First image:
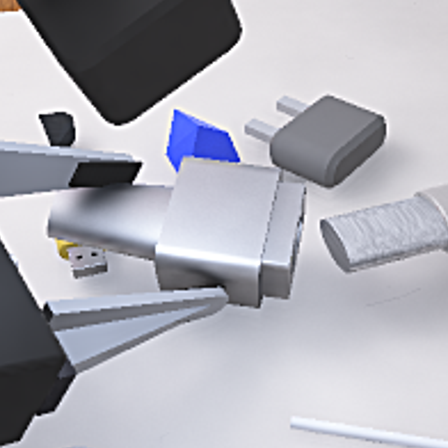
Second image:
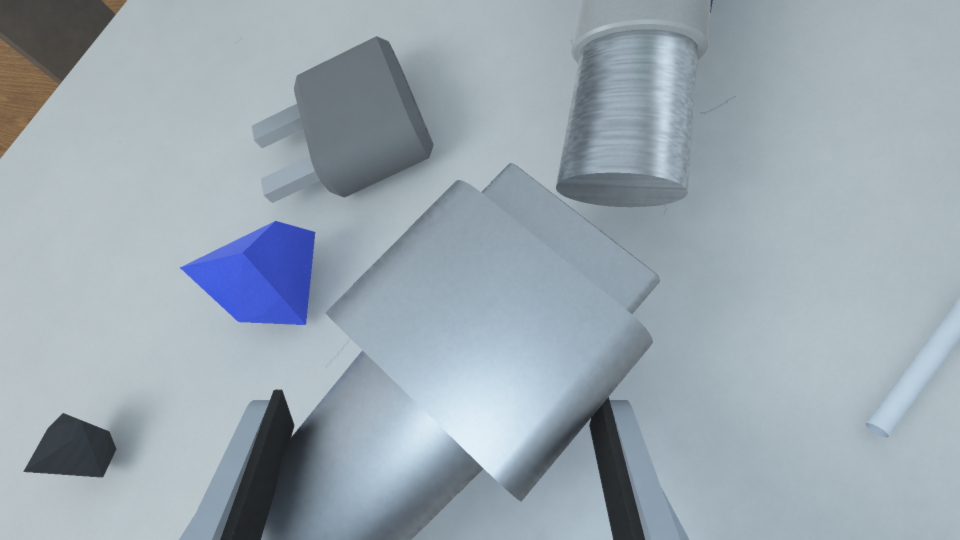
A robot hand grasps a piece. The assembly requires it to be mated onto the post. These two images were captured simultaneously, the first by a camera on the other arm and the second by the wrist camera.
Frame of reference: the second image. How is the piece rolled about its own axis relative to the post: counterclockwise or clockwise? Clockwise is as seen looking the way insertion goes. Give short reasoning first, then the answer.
Across its leading end, its midline runs from x=508, y=185 to x=646, y=294
Matched to the post, that would run from x=510, y=196 to x=650, y=285
So it's rolled about 15° clockwise
So: Clockwise

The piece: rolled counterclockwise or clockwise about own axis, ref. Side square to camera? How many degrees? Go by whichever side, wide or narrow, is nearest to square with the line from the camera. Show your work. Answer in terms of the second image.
Across its leading end, its midline runs from x=508, y=185 to x=646, y=294
Square to the camera, that would run from x=509, y=180 to x=642, y=296
So it's rolled about 8° counterclockwise
So: Counterclockwise, 8°

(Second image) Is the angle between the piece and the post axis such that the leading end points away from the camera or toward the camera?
Toward

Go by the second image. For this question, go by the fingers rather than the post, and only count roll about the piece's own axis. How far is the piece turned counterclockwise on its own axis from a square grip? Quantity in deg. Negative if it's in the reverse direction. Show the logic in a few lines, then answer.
Across its leading end, its midline runs from x=508, y=185 to x=646, y=294
Square in the fingers, that would run from x=509, y=182 to x=644, y=295
So it's rolled about 5° counterclockwise
So: +5

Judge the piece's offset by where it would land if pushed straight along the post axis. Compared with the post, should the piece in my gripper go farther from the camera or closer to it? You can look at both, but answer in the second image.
It should go closer to the camera.

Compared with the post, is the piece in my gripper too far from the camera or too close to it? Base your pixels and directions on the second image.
It's too far from the camera.
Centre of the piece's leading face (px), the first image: x=297, y=242
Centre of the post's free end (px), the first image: x=334, y=245
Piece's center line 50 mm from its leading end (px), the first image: x=150, y=221
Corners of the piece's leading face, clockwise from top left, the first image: x=306, y=182, x=304, y=219, x=288, y=301, x=289, y=267
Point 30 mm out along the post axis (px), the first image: x=248, y=267
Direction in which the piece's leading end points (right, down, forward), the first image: [0.98, 0.15, -0.11]
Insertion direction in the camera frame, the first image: [0.94, -0.25, 0.24]
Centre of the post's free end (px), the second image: x=619, y=190
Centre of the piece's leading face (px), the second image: x=575, y=237
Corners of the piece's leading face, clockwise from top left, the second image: x=509, y=159, x=663, y=278, x=633, y=307, x=508, y=206
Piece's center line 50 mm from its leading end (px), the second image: x=391, y=439
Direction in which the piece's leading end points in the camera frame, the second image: [0.68, -0.72, 0.18]
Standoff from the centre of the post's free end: 10.2 mm
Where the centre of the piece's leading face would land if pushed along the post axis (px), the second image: x=582, y=192
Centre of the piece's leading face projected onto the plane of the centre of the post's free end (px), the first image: x=325, y=235

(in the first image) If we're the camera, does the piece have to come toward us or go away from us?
toward us
